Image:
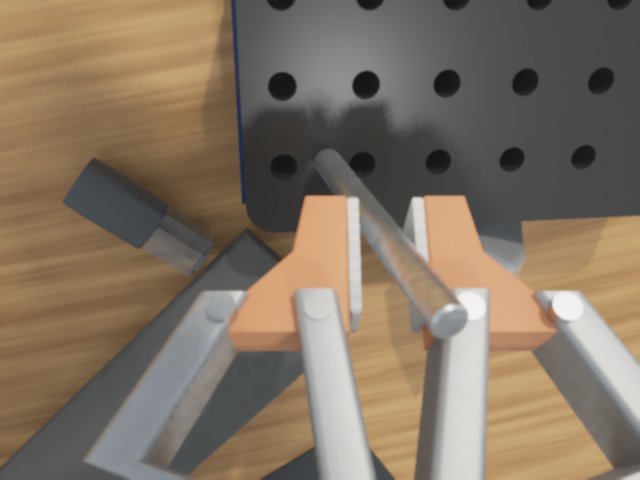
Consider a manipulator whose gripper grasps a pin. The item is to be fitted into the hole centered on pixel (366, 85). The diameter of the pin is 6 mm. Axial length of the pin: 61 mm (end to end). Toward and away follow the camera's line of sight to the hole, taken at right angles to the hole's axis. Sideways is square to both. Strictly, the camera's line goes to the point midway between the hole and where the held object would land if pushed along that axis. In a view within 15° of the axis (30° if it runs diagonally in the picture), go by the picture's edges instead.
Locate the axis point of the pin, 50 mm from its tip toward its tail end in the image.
(418, 281)
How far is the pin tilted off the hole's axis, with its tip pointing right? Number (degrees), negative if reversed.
-5.8
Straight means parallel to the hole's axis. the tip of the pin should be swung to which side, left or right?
right
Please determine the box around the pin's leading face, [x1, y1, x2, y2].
[316, 150, 337, 170]
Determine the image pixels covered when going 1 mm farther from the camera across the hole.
4.5
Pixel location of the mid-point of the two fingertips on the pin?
(381, 212)
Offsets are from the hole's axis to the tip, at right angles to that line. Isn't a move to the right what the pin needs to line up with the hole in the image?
Yes
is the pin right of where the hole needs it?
no
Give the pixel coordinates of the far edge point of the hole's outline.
(372, 97)
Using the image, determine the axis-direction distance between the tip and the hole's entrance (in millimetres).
2 mm
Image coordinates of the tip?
(326, 160)
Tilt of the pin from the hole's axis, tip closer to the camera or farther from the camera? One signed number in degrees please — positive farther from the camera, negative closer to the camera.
-7.2
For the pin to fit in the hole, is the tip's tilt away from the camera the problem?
No
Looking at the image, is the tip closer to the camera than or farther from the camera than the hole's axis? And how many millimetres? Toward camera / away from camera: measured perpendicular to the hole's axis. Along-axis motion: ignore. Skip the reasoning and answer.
farther, 9 mm
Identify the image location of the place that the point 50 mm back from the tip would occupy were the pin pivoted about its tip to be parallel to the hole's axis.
(372, 271)
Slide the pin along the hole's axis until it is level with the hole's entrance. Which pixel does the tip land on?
(325, 157)
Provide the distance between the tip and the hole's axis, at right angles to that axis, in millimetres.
18 mm
